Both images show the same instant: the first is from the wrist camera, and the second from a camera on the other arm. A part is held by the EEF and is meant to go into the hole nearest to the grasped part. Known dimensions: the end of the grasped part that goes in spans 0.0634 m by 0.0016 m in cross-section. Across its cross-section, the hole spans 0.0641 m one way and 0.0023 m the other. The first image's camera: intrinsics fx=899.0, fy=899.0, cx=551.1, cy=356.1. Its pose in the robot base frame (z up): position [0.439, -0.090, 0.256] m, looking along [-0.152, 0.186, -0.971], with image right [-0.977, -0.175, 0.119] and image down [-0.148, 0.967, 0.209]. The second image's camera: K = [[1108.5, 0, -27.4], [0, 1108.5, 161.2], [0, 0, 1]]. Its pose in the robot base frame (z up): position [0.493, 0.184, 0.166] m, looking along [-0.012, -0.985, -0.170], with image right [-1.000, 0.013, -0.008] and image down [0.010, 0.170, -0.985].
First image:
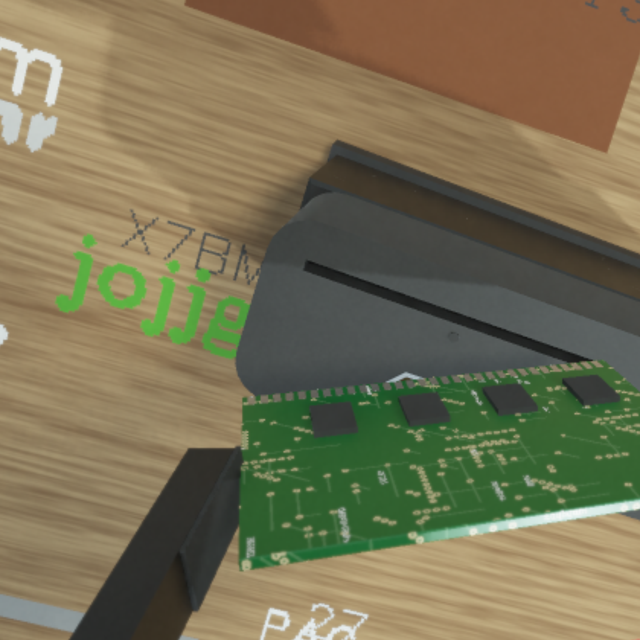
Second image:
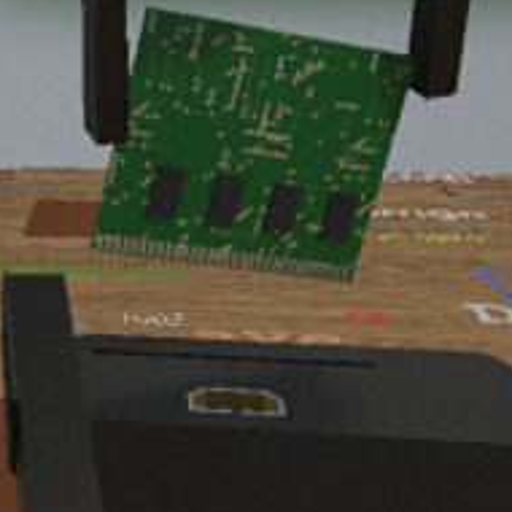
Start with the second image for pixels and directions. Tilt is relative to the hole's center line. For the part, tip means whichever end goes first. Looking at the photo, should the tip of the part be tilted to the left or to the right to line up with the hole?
To the right.
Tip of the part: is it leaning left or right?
Left.
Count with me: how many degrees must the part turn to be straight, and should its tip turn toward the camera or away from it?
7 degrees, away from the camera.
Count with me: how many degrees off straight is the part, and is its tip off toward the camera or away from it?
7 degrees, toward the camera.
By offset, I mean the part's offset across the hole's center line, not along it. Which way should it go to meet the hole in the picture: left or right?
Right
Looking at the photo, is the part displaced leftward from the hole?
Yes
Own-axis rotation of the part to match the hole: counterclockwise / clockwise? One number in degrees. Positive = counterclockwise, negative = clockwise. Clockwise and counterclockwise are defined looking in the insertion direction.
-21
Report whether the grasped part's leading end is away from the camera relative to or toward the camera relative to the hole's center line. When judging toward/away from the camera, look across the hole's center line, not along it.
toward
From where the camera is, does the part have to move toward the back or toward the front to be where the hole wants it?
back
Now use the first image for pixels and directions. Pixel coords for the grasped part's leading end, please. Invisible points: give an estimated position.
(433, 381)
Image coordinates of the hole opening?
(460, 319)
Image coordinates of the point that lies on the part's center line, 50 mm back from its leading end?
(506, 513)
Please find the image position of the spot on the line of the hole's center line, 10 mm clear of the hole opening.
(459, 335)
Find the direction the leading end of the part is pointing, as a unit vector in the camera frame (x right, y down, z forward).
[-0.30, -0.30, 0.90]
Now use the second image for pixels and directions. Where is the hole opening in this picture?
(230, 358)
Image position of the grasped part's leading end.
(223, 266)
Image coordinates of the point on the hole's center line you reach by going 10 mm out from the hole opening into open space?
(232, 319)
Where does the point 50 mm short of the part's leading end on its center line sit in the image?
(282, 45)
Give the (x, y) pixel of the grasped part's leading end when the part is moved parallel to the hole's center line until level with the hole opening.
(219, 367)
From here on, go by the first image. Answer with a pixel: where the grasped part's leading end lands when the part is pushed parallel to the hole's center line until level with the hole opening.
(440, 335)
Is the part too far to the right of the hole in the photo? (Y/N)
N
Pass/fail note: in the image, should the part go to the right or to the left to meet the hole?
To the right
